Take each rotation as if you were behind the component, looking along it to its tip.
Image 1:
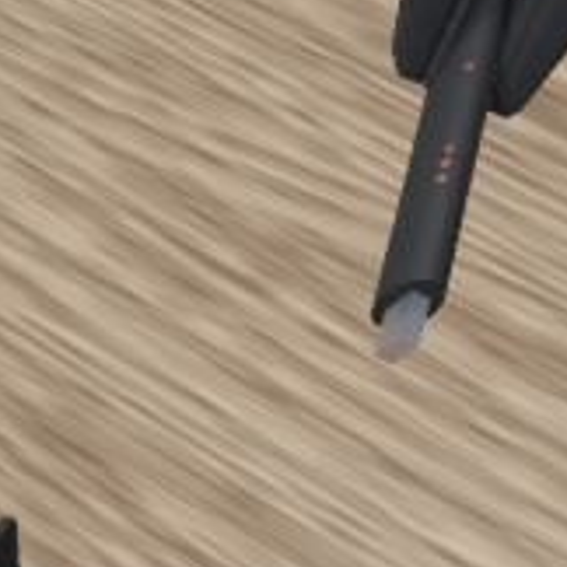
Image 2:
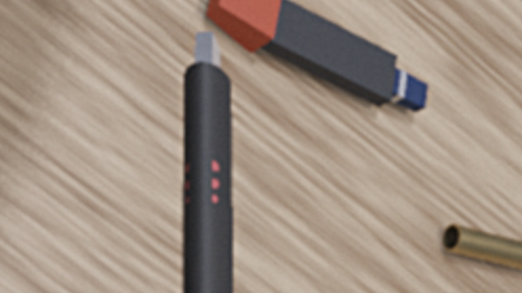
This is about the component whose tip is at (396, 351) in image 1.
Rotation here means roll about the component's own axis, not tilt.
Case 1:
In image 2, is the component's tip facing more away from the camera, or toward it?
Away
